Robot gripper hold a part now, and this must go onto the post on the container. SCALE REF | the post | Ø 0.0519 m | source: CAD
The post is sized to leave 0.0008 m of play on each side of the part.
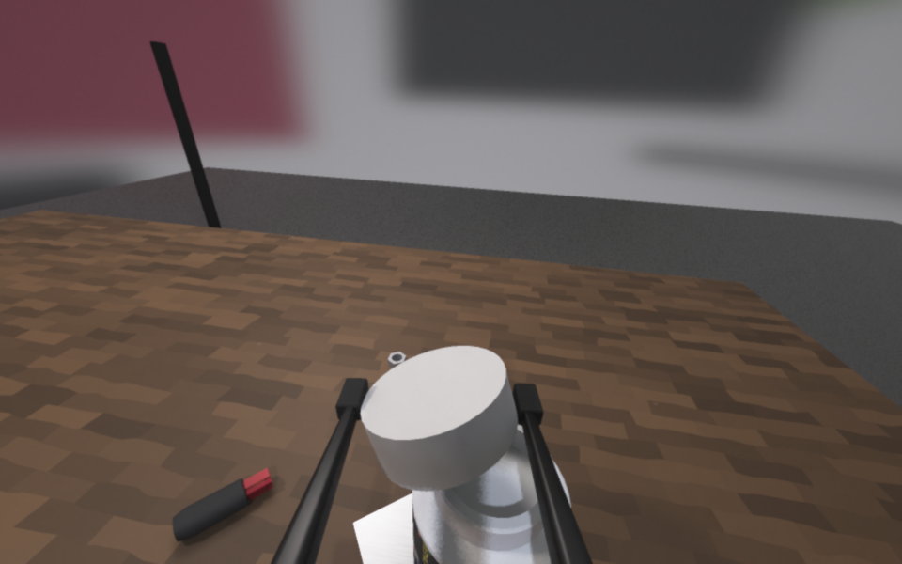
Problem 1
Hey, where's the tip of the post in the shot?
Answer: (494, 462)

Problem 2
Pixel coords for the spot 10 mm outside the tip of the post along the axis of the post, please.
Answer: (497, 447)

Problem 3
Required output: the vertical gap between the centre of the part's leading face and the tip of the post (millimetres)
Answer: 17.9

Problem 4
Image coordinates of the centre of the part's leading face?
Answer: (447, 428)

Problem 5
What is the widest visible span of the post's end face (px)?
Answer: 125

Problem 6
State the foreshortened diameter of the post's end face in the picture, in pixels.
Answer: 107

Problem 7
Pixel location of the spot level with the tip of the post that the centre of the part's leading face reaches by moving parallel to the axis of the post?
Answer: (445, 456)

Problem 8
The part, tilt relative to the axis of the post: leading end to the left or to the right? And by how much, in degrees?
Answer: 19° right

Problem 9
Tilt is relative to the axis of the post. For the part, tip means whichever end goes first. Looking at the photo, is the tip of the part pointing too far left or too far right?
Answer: It's pointing too far right.

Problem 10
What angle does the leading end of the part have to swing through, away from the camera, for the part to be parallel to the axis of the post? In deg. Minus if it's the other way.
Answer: 10

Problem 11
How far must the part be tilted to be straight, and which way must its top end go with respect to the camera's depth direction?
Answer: 10 degrees, top end toward the camera

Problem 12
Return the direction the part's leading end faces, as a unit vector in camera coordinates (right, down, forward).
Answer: [0.26, 0.93, 0.26]
